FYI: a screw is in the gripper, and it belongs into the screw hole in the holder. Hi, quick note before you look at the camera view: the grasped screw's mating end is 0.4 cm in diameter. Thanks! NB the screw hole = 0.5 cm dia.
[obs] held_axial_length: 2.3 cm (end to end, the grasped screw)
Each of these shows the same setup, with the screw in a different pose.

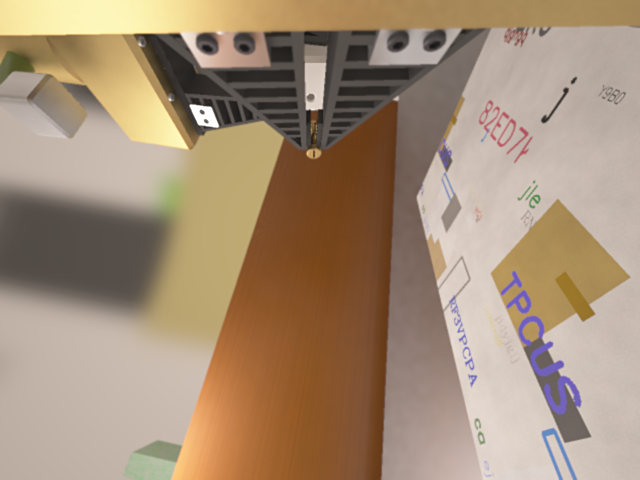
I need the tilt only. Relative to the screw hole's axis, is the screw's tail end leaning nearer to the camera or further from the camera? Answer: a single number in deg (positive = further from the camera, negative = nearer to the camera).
0
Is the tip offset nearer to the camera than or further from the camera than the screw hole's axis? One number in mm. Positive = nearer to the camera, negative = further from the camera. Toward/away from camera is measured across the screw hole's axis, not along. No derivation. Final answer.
0.0

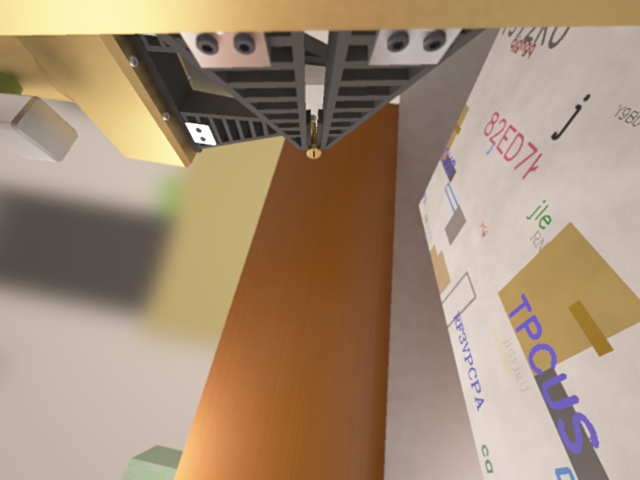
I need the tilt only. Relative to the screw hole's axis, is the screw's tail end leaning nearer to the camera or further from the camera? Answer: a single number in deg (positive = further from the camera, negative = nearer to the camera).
0
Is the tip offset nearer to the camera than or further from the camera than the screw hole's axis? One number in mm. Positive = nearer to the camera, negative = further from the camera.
0.0

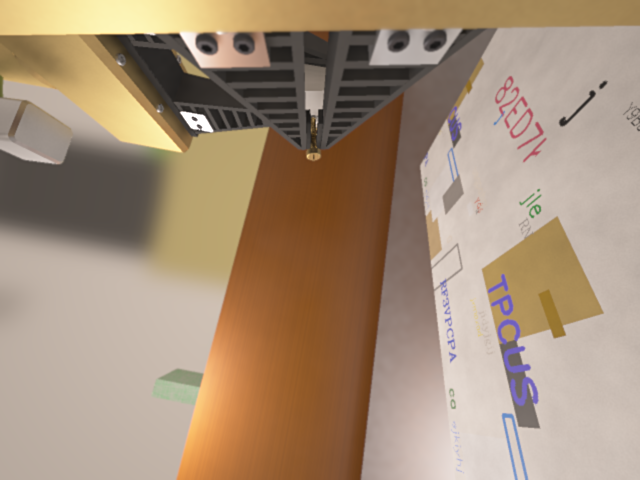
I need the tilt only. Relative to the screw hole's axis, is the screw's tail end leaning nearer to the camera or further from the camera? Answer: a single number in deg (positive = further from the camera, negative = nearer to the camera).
0
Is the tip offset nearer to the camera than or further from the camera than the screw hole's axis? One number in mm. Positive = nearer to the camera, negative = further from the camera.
0.4

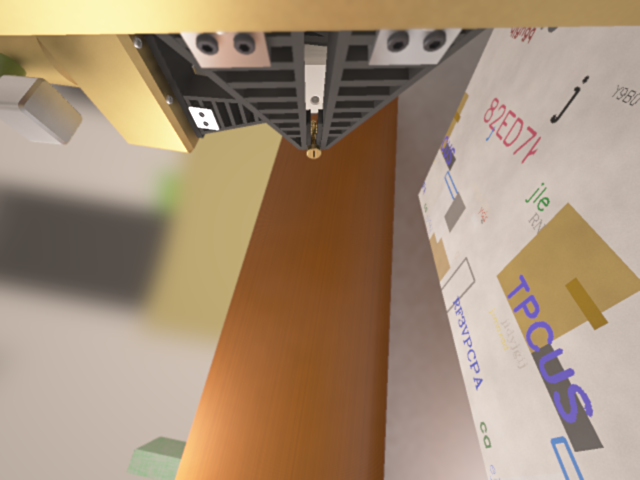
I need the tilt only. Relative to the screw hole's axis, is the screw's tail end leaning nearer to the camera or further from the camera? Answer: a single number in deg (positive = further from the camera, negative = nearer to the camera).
-1
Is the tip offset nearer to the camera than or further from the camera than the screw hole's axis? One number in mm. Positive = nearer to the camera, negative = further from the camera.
-3.1

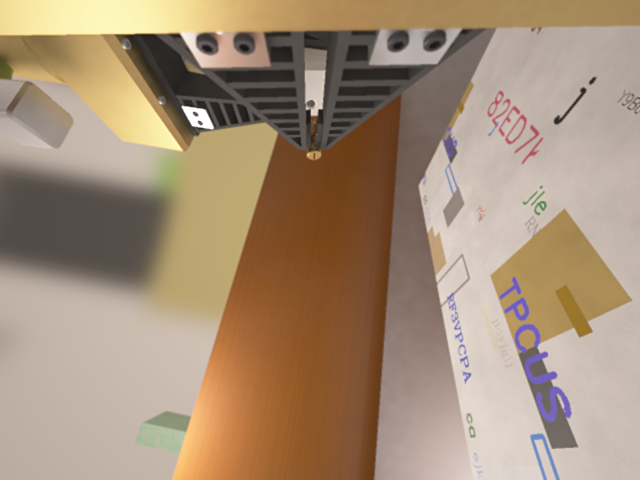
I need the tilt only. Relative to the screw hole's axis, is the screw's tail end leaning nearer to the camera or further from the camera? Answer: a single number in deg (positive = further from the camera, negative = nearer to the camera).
3
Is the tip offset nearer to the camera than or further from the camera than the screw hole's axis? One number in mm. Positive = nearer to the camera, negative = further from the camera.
-2.5

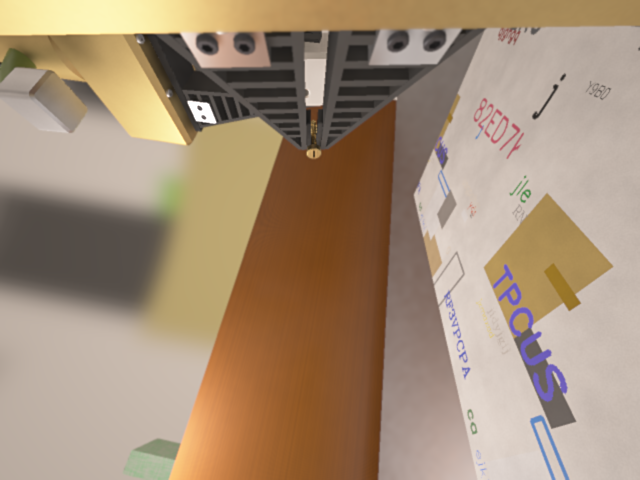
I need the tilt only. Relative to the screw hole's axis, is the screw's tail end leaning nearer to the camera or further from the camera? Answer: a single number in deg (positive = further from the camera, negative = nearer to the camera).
0
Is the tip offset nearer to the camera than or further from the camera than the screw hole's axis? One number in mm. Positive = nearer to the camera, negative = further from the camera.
1.6

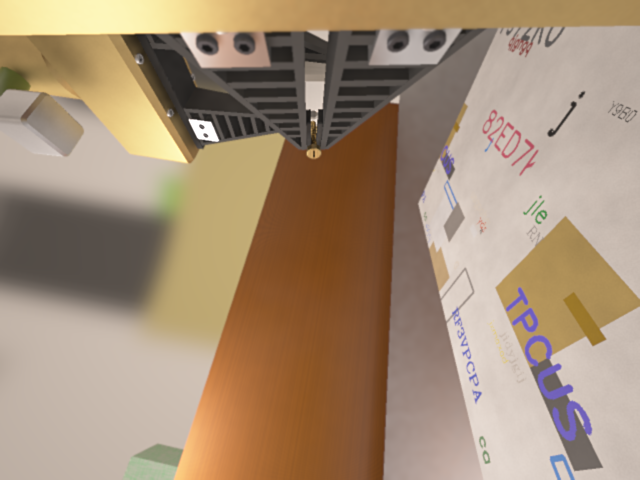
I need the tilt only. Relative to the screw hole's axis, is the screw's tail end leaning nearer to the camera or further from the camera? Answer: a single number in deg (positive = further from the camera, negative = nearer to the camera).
0
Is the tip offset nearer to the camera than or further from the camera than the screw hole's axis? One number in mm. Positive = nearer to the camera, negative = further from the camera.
1.7
